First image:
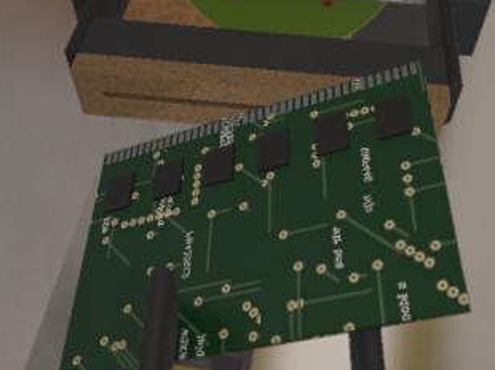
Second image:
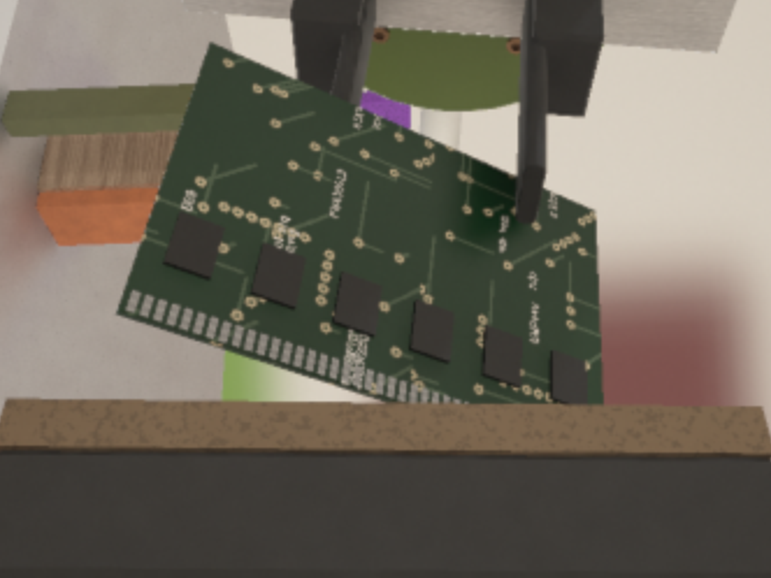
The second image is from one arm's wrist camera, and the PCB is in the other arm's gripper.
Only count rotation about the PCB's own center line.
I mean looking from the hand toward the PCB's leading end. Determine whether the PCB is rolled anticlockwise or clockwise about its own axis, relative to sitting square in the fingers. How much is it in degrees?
Anticlockwise, 26 degrees
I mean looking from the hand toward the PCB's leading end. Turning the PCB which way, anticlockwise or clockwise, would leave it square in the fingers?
Clockwise
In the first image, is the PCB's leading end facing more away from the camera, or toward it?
Away
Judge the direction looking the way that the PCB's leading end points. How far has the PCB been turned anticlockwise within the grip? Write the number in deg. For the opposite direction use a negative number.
26
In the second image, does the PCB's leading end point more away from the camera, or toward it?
Toward
